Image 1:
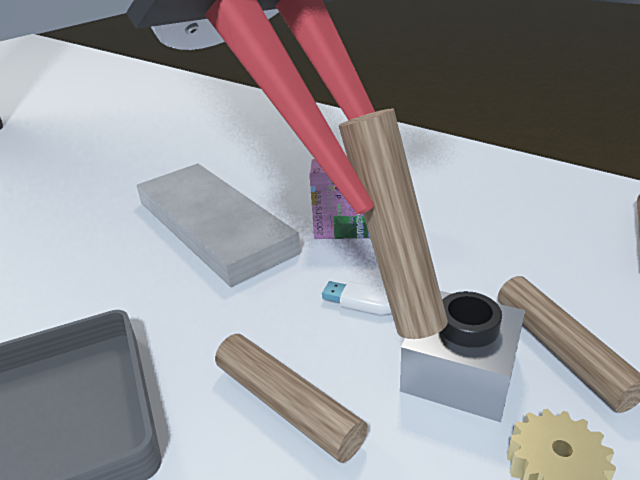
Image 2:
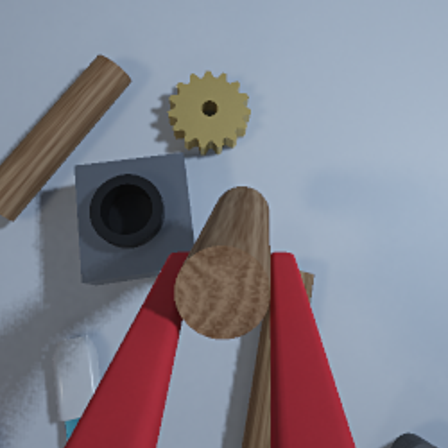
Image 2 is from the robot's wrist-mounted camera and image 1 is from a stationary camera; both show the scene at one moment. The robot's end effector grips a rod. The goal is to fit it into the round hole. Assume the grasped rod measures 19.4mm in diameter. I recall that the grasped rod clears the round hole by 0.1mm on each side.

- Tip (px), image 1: (421, 325)
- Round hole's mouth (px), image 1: (470, 310)
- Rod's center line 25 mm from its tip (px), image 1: (405, 265)
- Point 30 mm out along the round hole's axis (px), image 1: (477, 256)
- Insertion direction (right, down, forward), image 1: [0.06, 0.83, 0.56]
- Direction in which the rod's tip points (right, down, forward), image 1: [0.29, 0.92, 0.28]
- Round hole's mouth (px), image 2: (126, 209)
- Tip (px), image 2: (242, 213)
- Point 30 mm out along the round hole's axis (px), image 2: (114, 193)
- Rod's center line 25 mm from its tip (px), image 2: (238, 230)
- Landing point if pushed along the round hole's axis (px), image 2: (238, 223)
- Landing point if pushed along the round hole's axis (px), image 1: (419, 368)

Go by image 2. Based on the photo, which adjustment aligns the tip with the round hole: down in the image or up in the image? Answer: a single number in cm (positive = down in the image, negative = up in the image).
-0.5

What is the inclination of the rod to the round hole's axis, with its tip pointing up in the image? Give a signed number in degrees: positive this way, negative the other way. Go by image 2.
21

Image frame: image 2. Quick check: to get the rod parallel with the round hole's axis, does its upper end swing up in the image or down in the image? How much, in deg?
21° up

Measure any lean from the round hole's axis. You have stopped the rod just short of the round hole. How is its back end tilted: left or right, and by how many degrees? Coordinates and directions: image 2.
Left, 6°

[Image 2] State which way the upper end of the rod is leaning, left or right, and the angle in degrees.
Left, 6 degrees
